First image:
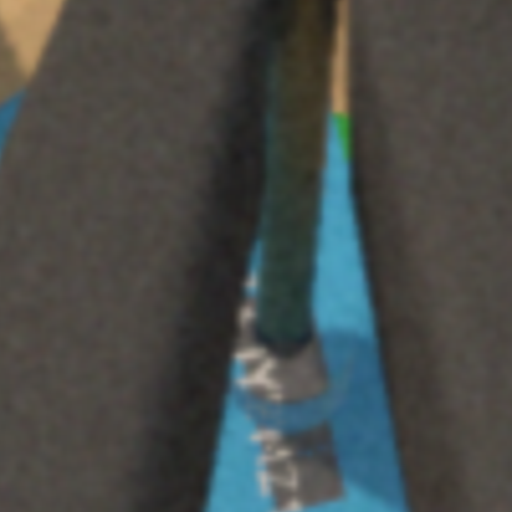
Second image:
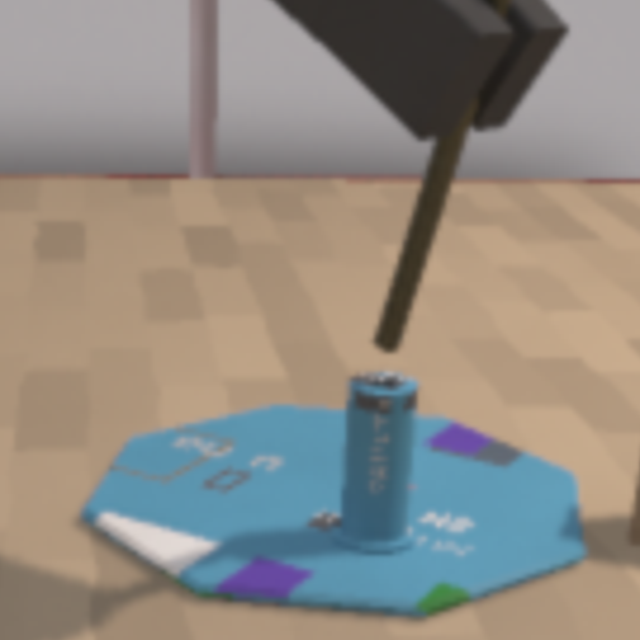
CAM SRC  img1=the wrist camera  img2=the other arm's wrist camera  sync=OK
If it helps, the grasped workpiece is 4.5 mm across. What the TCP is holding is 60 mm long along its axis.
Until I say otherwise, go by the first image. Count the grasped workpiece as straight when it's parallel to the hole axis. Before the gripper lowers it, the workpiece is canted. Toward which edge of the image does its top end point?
Right
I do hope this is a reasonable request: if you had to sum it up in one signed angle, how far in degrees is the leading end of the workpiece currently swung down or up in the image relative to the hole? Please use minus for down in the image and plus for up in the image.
-17.5°
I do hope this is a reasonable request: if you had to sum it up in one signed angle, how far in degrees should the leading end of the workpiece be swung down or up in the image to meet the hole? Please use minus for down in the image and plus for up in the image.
+17.5°
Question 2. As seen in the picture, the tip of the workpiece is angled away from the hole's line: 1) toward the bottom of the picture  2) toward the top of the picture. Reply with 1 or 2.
1
